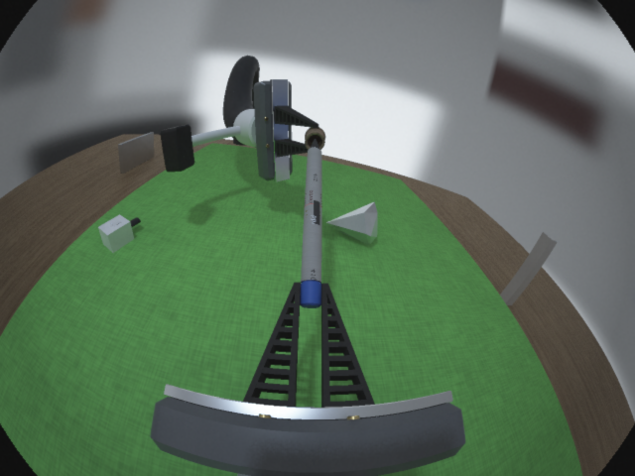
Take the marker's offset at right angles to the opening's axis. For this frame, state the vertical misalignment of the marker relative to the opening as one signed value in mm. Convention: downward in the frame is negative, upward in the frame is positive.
+3.0 mm
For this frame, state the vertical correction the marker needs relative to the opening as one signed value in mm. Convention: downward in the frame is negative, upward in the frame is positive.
-3.0 mm
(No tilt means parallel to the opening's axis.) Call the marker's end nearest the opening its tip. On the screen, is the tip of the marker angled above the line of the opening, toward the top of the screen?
Yes
